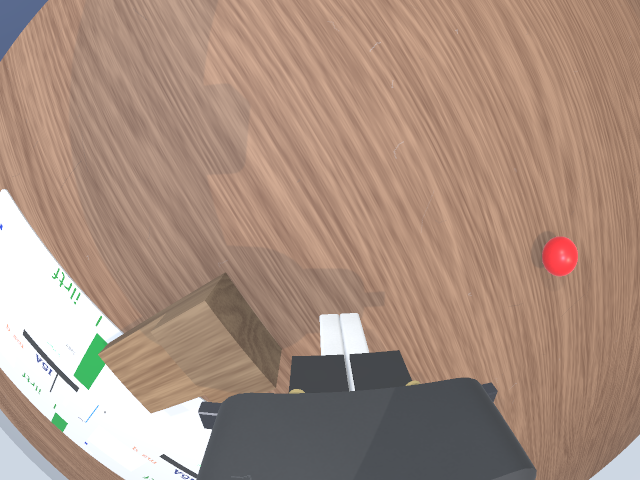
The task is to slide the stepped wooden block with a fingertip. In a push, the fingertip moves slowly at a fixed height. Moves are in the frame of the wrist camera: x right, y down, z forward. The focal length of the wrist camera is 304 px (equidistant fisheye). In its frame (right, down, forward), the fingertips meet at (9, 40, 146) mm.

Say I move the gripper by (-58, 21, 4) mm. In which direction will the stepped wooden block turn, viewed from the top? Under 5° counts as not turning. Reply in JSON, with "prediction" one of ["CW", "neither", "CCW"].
{"prediction": "neither"}

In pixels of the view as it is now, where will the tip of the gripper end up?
(228, 353)

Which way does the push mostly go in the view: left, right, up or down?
left

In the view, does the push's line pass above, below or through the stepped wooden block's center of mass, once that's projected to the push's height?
Through it
